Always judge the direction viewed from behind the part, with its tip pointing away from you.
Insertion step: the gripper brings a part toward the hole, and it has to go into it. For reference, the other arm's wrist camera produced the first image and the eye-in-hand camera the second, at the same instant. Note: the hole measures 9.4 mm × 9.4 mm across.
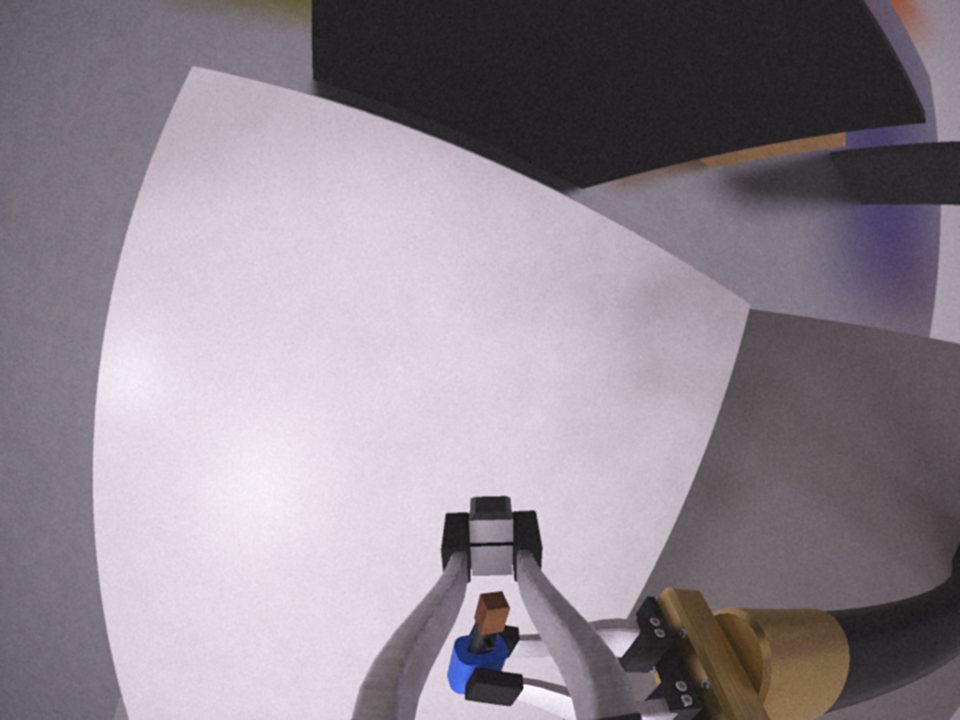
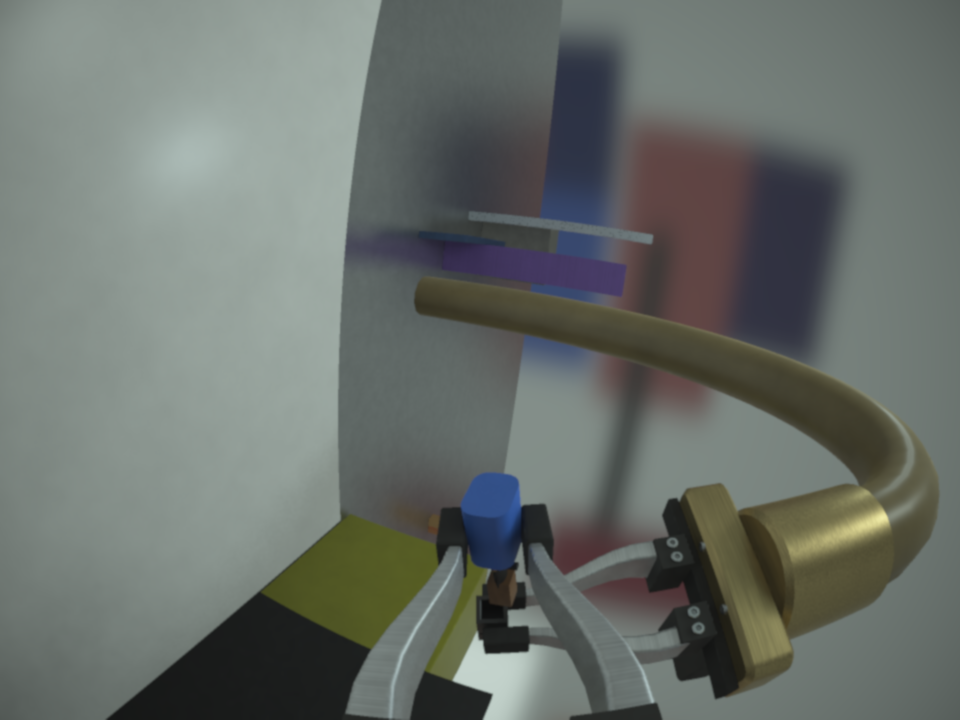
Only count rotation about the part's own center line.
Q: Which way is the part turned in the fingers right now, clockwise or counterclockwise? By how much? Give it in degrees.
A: 18° clockwise
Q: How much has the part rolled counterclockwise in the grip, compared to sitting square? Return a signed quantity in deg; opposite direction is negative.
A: -18
